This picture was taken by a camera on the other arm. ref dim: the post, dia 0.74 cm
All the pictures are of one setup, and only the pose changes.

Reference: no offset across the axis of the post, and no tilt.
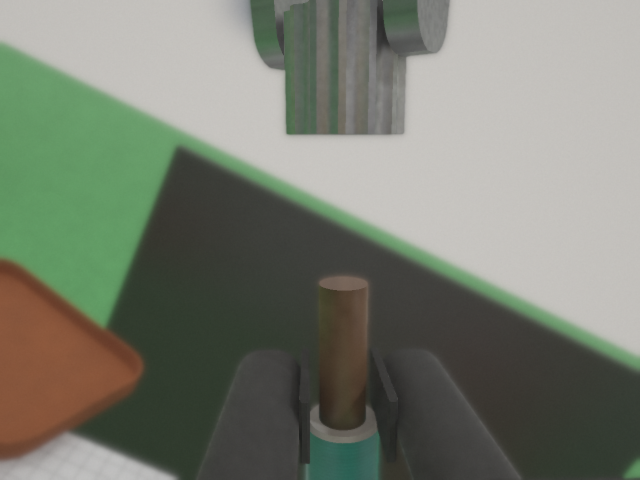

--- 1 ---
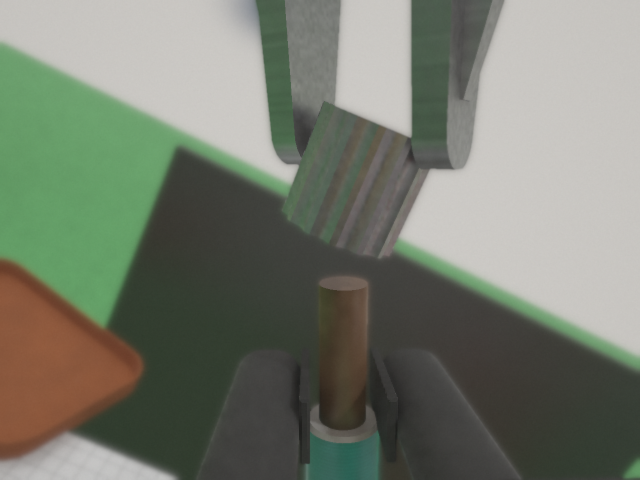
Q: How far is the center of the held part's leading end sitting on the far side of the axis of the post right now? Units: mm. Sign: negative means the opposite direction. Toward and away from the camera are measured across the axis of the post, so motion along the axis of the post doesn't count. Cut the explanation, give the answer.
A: -2
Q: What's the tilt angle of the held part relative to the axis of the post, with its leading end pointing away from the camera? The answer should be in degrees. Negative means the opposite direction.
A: 4
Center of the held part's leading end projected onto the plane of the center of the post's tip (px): (336, 287)
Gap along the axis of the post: 8 mm
